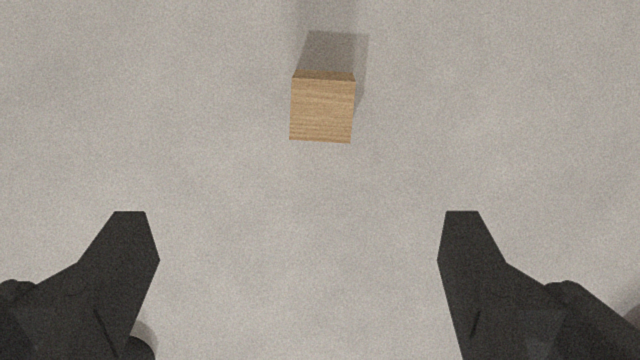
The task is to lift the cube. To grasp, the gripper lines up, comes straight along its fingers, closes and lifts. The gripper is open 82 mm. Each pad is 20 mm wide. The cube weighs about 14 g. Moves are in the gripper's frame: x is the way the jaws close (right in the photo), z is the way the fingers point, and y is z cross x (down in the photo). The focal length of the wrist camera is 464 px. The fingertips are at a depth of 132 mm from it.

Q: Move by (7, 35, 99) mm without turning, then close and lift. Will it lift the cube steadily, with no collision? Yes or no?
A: No

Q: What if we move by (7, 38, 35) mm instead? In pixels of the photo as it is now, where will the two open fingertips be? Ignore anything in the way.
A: (220, 246) and (428, 246)

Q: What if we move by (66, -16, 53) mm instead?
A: (371, 99) and (606, 98)

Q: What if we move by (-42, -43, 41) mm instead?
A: (25, 41) and (293, 39)

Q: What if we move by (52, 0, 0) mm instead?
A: (334, 237) and (627, 237)
